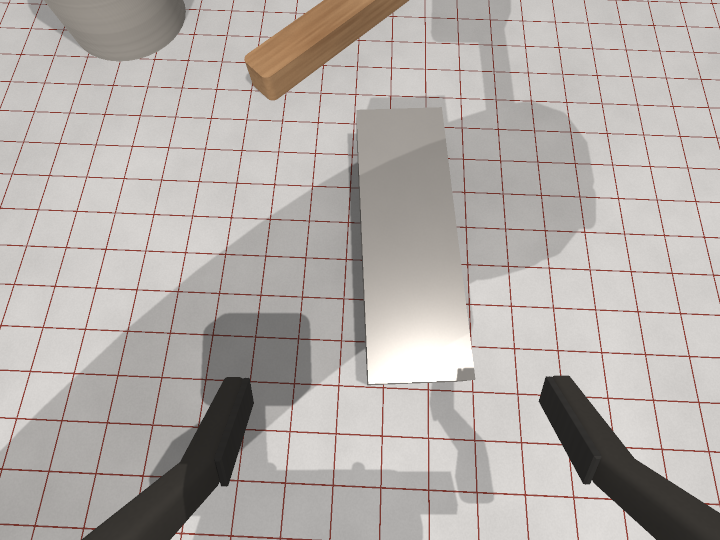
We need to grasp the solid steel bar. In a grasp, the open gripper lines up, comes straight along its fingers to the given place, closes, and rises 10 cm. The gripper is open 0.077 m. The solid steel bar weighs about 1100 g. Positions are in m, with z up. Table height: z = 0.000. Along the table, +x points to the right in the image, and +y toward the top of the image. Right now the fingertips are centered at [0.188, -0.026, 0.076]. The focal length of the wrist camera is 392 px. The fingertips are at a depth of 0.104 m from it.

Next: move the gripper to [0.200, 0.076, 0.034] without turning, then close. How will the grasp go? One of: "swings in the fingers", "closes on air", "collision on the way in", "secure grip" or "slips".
closes on air

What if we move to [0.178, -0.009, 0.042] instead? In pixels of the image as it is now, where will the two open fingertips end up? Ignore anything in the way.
[252, 341] and [465, 340]

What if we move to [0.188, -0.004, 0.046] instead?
[279, 325] and [495, 324]

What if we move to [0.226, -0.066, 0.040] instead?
[387, 518] and [625, 517]
